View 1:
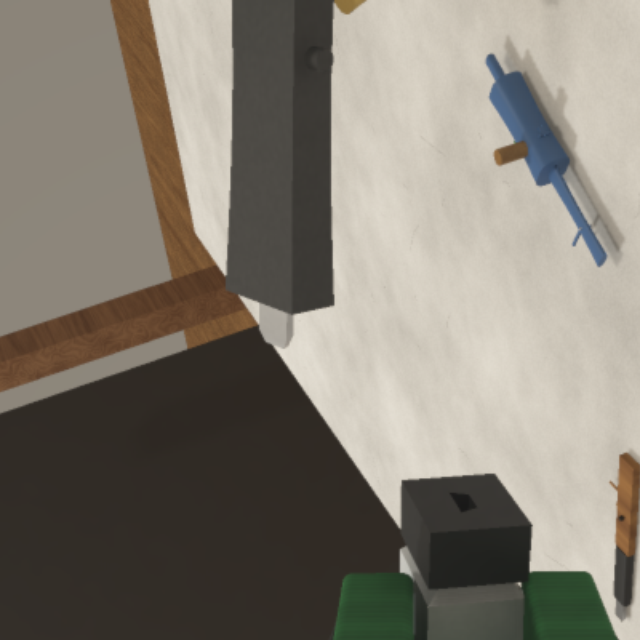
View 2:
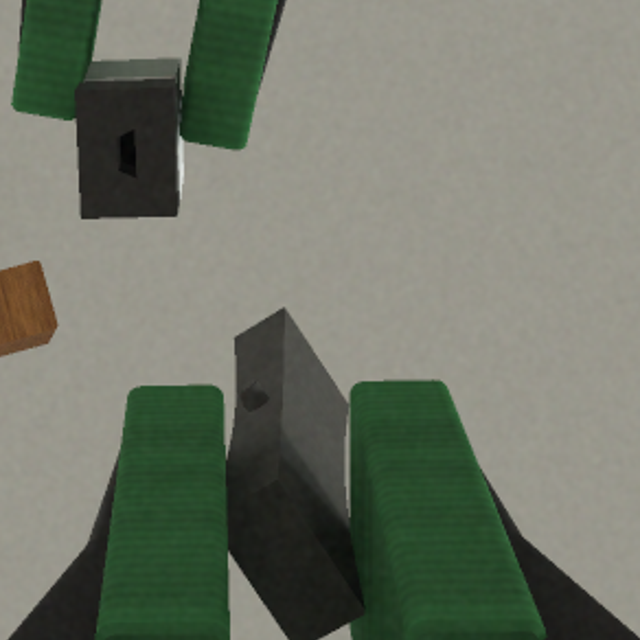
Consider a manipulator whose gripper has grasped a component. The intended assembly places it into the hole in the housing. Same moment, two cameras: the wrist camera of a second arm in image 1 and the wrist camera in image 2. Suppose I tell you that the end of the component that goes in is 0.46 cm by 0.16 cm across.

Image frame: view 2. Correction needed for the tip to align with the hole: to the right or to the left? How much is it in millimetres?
Left, 17.1 mm
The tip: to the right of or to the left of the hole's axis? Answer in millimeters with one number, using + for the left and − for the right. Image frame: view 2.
-17.1
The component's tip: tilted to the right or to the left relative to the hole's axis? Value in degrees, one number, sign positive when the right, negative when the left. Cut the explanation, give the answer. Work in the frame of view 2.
2.1
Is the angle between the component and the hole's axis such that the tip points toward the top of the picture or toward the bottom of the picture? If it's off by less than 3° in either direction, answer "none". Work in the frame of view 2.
none
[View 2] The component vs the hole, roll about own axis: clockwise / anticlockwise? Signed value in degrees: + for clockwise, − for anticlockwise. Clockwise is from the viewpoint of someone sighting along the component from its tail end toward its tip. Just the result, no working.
-31.6
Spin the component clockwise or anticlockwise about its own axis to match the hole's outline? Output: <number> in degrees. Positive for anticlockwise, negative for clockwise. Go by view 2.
-31.6
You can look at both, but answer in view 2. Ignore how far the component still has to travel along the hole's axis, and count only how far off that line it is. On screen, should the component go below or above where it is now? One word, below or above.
above
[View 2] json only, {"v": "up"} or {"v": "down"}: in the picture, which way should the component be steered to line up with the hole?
{"v": "up"}
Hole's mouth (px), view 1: (464, 501)
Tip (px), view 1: (278, 344)
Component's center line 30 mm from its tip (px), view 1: (281, 42)
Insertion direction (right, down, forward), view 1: [0.02, 0.89, 0.45]
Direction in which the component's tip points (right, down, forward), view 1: [-0.02, 0.88, 0.47]
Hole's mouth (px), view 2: (126, 154)
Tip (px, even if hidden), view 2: (291, 356)
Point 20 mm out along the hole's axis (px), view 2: (113, 194)
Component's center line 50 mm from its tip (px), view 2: (287, 547)
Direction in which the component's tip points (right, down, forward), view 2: [0.14, -0.27, 0.95]
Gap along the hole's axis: 11.8 mm
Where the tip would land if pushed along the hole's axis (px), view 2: (288, 323)
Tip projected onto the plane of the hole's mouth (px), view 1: (281, 447)
